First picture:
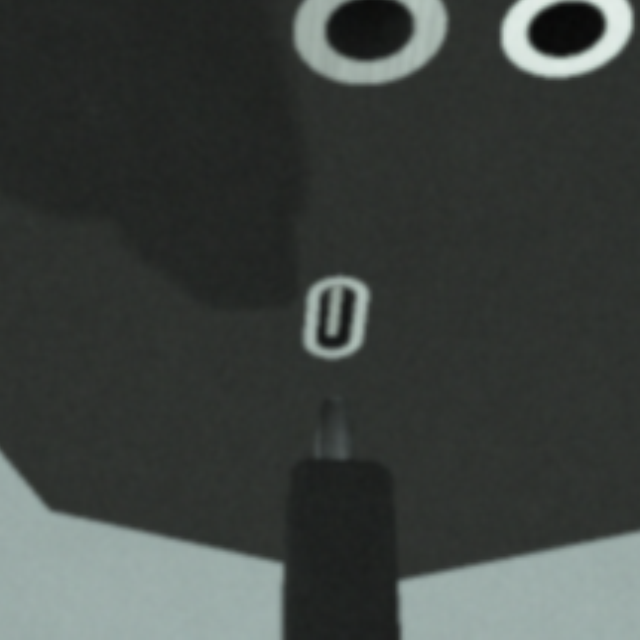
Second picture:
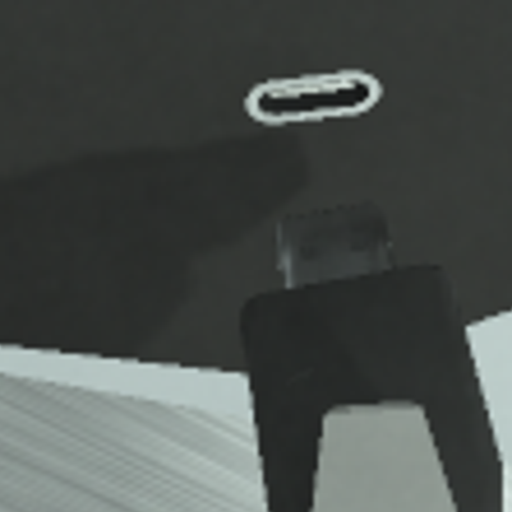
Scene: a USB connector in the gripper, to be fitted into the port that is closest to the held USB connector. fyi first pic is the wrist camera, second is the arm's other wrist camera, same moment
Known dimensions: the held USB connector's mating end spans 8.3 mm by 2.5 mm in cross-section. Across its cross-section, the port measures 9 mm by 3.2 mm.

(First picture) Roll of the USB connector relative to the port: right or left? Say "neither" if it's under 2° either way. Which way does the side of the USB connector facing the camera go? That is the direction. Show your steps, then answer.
Across its tip, its midline runs from [318, 422] to [349, 424]
Matched to the port, that would run from [318, 422] to [349, 424]
So it's rolled about 0°
So: neither

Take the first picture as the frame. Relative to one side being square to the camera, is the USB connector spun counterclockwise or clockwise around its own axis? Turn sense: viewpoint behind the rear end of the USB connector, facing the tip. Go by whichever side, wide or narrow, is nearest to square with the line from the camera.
clockwise

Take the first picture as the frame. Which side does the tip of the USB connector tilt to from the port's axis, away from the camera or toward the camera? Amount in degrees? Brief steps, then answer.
Tip at [334, 423]
10 mm back along its center line: [336, 545]
If it were straight, that would be at [346, 541]
The difference has a component of 3.9 px away from the camera
At about 7.18 px/mm, that's 3.9 / 7.18 = 0.5 mm
Its rear end leans asin(0.5 / 10) = 3° that way, so its tip points toward the camera
So: toward, 3°

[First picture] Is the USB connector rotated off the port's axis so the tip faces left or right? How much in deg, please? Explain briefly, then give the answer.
Tip at [334, 423]
10 mm back along its center line: [336, 545]
If it were straight, that would be at [346, 541]
The difference has a component of 10.4 px left
At about 13.49 px/mm, that's 10.4 / 13.49 = 0.8 mm
Its rear end leans asin(0.8 / 10) = 5° that way, so its tip points right
So: right, 5°

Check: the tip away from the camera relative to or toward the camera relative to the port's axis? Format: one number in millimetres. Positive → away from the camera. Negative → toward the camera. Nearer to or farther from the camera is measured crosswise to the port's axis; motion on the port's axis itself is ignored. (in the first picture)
-0.3

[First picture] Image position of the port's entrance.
[335, 317]

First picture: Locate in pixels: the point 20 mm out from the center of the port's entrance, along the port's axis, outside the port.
[360, 536]

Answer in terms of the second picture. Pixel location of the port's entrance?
[313, 97]

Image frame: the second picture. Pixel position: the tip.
[327, 217]

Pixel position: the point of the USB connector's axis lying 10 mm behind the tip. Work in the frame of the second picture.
[354, 345]

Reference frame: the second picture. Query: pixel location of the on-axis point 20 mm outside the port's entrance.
[344, 325]

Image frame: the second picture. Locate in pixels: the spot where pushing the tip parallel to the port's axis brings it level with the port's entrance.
[312, 106]

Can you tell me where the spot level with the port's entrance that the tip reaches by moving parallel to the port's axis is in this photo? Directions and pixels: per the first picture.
[323, 316]

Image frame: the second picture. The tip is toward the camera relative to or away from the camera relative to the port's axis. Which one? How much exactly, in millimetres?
away, 1.1 mm

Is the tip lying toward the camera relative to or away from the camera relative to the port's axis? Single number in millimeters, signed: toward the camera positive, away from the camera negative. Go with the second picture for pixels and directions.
-1.1
